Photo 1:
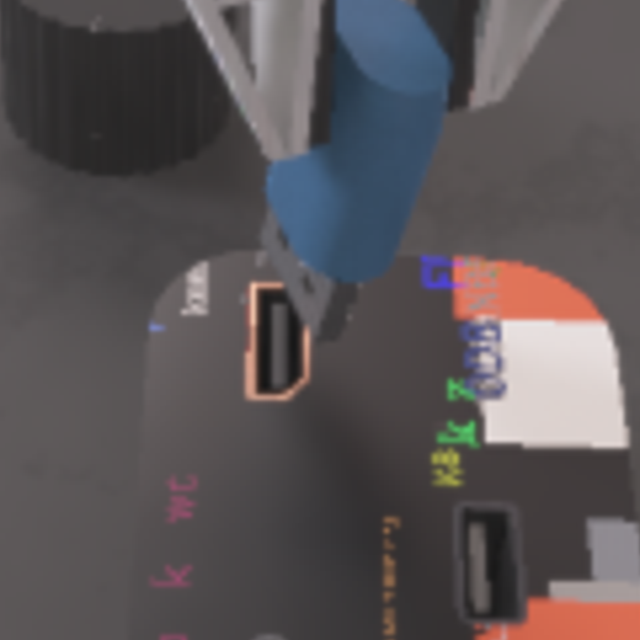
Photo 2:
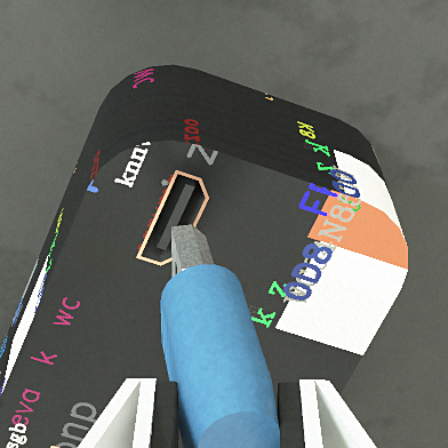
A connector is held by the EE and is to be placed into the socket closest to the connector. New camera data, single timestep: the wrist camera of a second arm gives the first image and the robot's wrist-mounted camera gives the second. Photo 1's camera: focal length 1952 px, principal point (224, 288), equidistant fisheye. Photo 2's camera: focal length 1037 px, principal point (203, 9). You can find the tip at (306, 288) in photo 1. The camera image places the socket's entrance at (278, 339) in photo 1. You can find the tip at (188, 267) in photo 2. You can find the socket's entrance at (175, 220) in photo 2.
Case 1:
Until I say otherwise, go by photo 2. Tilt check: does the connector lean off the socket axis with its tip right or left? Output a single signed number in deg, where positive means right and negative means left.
-9
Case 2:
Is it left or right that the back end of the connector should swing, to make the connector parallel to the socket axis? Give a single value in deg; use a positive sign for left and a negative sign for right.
9
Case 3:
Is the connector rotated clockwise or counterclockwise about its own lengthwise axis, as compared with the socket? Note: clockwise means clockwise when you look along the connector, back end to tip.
Counterclockwise
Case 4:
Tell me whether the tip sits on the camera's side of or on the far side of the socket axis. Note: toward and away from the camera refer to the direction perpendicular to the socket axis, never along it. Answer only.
Far side
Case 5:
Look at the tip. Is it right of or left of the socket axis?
Right
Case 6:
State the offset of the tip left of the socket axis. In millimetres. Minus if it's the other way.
-1.8
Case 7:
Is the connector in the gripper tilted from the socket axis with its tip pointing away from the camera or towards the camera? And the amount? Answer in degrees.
Towards, 2°
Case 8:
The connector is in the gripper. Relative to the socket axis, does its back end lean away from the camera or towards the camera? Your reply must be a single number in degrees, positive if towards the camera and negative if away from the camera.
-2
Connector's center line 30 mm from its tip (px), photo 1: (384, 55)
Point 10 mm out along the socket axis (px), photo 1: (285, 271)
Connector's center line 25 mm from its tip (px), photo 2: (226, 411)
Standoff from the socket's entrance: 8.5 mm
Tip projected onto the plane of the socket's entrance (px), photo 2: (188, 229)
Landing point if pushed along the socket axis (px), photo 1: (300, 345)
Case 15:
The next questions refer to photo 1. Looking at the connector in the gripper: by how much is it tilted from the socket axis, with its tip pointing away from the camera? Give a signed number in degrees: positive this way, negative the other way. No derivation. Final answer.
-2
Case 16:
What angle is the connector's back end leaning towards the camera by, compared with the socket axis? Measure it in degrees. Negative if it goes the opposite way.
-2
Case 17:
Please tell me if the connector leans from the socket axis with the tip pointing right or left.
Left
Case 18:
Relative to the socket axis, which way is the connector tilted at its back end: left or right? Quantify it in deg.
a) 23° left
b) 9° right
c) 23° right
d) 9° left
b
